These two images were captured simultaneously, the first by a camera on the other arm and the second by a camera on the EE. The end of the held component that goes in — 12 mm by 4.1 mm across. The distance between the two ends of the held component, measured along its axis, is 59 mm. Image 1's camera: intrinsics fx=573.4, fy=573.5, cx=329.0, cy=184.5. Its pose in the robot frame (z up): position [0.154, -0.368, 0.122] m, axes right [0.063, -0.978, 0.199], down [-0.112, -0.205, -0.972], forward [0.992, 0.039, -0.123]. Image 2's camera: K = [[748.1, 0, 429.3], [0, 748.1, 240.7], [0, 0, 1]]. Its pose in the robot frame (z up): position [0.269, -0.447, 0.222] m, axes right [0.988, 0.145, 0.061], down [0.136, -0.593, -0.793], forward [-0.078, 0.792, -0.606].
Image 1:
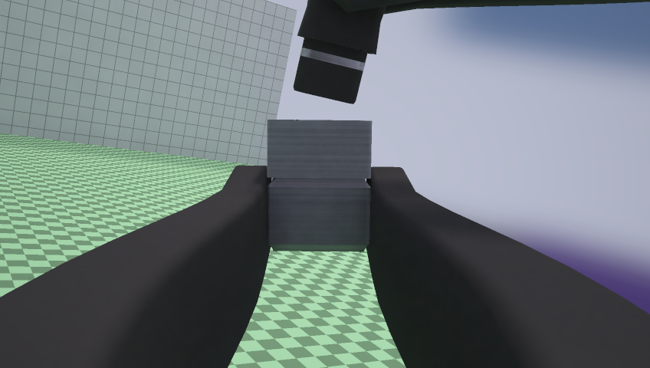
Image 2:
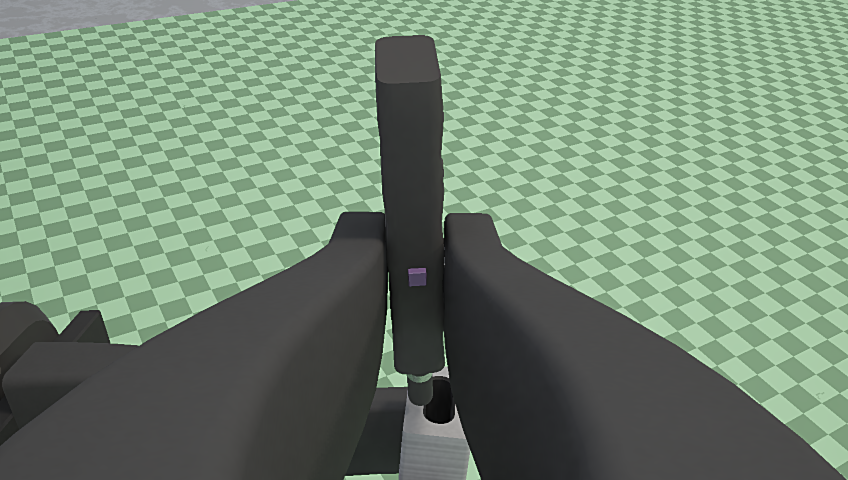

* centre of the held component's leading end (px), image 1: [324, 97]
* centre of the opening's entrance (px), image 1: [319, 120]
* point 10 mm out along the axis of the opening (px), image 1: [320, 67]
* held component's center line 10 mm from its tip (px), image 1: [336, 43]
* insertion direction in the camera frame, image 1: [-0.01, 0.99, 0.11]
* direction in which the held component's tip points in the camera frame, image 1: [-0.23, 0.95, 0.20]
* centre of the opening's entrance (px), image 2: [439, 398]
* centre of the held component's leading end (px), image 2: [419, 379]
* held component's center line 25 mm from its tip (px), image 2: [414, 270]
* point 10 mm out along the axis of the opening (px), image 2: [445, 351]
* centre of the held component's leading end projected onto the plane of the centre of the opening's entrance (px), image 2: [417, 399]
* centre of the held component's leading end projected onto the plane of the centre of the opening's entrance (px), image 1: [323, 120]
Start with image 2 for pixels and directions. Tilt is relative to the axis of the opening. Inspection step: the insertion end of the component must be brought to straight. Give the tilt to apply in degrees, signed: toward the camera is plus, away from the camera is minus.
13°
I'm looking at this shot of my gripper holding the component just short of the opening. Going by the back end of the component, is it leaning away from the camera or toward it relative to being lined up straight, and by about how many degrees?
Toward the camera, 13°
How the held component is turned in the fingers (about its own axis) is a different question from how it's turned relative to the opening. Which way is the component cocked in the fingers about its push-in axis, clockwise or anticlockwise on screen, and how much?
anticlockwise, 4°
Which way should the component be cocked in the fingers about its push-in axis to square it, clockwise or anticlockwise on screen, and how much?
clockwise, 4°
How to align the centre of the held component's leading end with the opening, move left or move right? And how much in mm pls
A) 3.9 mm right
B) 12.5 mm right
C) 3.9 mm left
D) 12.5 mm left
A
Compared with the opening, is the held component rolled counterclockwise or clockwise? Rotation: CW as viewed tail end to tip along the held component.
counterclockwise
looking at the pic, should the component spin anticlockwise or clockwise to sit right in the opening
clockwise
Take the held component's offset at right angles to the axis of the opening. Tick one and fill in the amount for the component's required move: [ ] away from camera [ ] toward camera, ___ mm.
Away from camera, 0.8 mm
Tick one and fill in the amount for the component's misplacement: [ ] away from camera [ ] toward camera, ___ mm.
Toward camera, 0.8 mm
